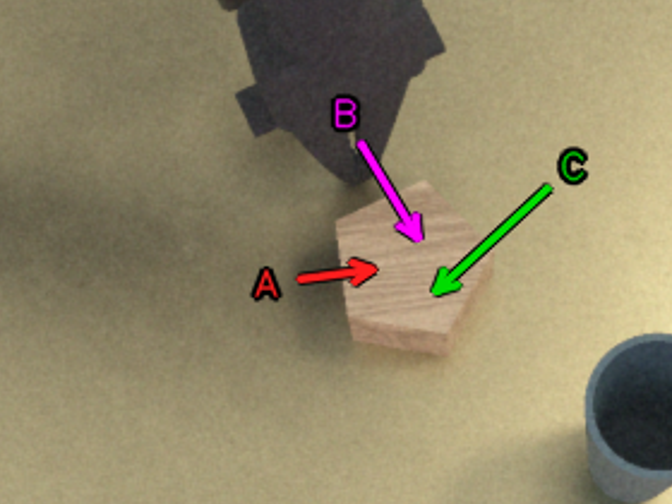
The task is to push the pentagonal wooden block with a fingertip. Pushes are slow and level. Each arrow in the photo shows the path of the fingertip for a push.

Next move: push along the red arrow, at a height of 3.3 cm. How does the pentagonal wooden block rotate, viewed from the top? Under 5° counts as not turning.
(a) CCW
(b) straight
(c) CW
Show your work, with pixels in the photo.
The push goes from [300, 279] to [372, 269].
In the photo, it goes mostly right.
The center of mass is at [411, 273]. Projected to the push's height, it's at [410, 264].
The push's line passes through the center of mass.
Pushing right, through the center of mass, slides it with almost no turn.
Answer: b
